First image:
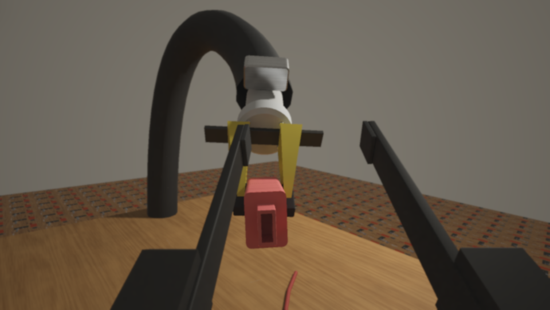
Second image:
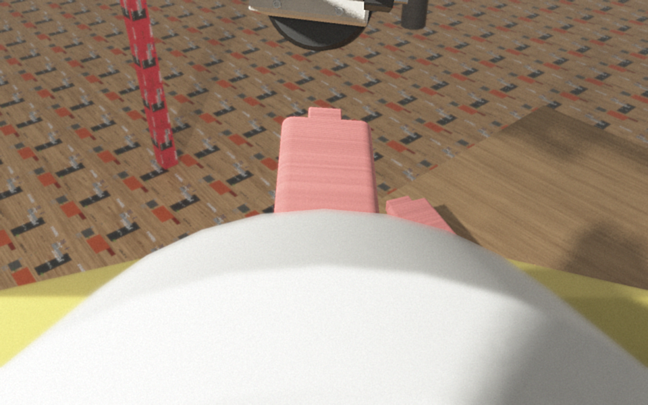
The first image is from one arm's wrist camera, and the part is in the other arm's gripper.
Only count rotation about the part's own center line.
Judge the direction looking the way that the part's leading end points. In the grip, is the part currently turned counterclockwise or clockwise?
clockwise
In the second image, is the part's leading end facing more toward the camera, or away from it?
away
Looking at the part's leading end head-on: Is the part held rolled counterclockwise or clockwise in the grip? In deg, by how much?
counterclockwise, 5°
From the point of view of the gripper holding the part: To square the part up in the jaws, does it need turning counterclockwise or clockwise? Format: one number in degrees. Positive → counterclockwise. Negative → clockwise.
5
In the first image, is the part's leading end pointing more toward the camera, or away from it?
toward
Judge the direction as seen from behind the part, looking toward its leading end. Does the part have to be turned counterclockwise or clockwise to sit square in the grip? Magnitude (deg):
counterclockwise, 5°
